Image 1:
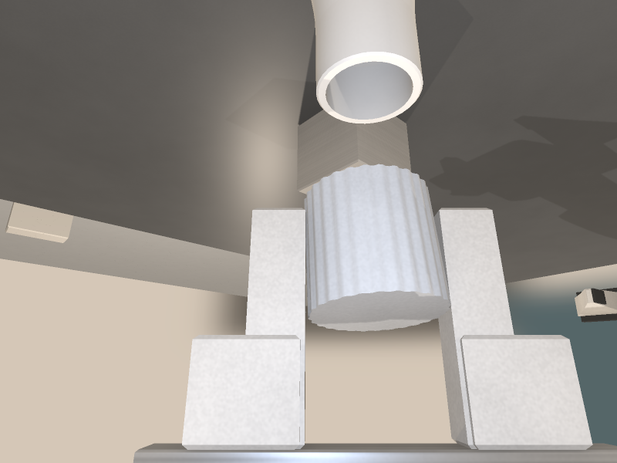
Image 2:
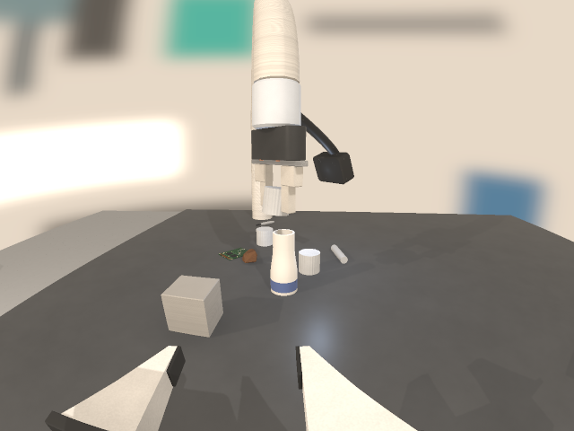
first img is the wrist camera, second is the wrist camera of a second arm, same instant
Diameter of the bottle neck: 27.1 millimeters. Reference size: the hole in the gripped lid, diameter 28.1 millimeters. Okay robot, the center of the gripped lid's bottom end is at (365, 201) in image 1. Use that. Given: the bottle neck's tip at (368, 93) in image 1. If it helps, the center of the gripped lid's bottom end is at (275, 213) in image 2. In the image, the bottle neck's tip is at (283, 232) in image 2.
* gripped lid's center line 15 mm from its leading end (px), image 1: (371, 253)
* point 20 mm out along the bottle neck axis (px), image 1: (373, 161)
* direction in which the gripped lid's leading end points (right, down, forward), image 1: [-0.03, -0.88, 0.46]
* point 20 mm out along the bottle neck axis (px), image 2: (283, 216)
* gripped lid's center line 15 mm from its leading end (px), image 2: (276, 200)
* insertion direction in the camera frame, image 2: [0.00, 0.97, 0.23]
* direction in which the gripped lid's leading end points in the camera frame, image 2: [-0.11, 0.98, 0.19]
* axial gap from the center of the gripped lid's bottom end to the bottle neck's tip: 25.1 mm
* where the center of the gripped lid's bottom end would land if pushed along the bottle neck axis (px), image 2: (275, 233)
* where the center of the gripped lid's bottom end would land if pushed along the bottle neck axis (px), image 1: (360, 120)
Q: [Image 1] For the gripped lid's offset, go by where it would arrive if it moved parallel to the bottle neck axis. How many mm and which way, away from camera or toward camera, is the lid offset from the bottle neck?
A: 11.2 mm away from the camera.
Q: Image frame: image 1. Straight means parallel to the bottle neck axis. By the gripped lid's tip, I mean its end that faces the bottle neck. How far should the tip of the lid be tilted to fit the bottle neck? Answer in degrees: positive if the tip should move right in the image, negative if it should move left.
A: +3.0°
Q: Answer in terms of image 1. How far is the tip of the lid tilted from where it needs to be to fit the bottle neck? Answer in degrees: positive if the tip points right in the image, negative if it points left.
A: -3.0°
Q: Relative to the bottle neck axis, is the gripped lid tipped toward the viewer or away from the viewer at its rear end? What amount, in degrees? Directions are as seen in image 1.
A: 6.5° toward
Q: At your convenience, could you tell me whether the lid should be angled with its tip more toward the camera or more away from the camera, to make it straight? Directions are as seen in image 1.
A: Toward
